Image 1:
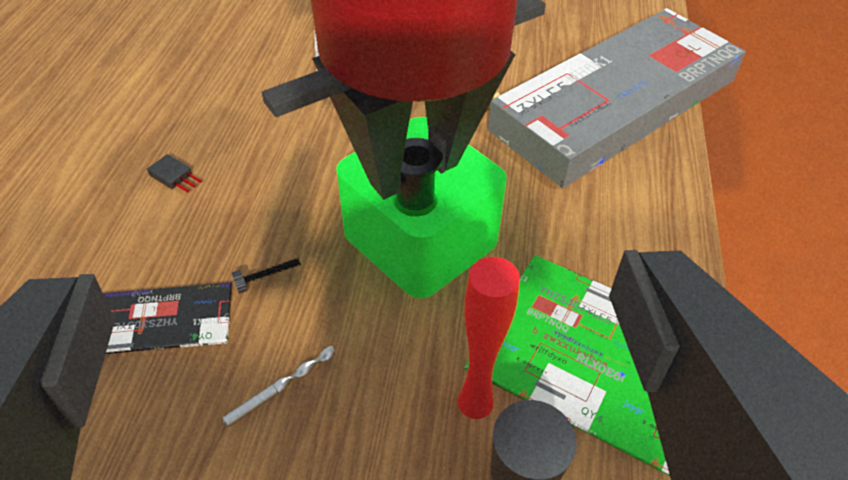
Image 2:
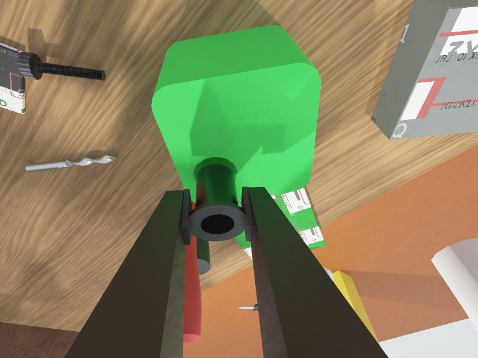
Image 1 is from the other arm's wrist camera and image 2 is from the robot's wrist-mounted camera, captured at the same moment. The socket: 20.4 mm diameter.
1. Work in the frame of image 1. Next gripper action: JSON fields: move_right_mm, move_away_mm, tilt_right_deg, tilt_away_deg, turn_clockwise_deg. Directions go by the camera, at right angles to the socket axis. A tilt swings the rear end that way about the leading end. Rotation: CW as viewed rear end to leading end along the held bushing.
{"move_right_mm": -0.1, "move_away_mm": 0.1, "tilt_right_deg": 0, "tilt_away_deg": 0, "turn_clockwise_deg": 0}
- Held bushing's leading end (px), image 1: [415, 196]
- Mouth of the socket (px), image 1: [415, 200]
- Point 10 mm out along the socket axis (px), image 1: [415, 186]
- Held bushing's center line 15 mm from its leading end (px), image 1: [415, 174]
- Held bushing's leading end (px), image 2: [215, 178]
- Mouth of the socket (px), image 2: [215, 174]
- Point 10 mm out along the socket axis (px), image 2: [216, 188]
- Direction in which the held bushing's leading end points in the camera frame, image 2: [-0.09, -0.70, 0.71]
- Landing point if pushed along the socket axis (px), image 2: [215, 174]
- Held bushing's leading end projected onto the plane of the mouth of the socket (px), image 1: [415, 200]
